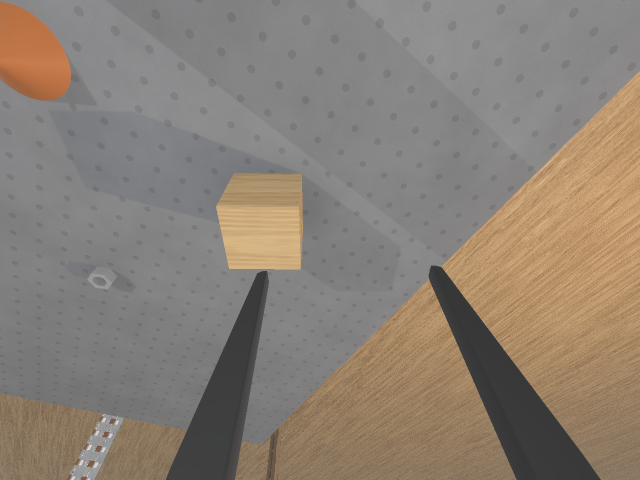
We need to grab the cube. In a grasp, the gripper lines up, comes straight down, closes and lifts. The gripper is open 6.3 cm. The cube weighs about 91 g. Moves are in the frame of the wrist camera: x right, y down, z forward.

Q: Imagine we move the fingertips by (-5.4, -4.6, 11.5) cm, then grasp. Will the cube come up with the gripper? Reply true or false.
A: true

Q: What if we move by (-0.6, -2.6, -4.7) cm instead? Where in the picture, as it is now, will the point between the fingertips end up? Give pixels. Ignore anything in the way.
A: (343, 186)

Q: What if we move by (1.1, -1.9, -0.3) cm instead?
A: (378, 225)

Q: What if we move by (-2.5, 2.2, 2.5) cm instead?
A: (291, 314)
